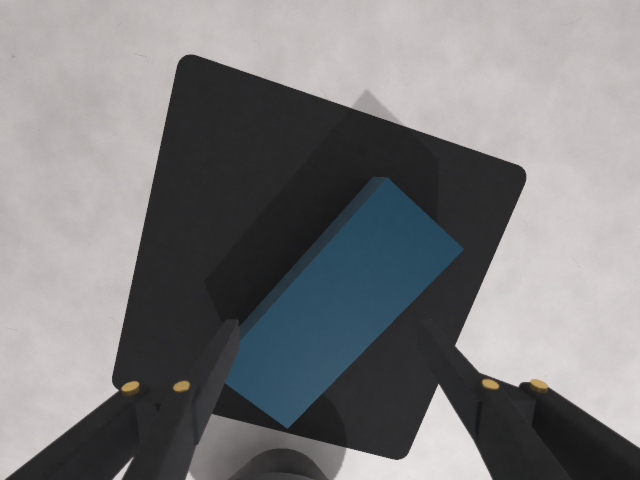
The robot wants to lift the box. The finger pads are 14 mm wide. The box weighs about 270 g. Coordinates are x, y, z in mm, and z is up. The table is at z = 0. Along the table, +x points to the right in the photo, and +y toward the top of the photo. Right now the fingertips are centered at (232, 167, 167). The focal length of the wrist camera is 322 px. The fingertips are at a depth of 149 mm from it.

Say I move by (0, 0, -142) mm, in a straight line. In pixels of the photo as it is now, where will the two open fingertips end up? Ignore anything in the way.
(274, 256) and (367, 256)

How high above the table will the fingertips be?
24 mm

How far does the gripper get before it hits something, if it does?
About 109 mm

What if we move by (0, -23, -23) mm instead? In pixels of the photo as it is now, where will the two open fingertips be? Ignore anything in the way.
(250, 352) and (401, 351)

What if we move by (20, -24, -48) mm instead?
(290, 331) and (422, 331)

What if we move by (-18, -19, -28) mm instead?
(219, 341) and (367, 341)

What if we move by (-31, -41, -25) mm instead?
(197, 380) and (345, 379)
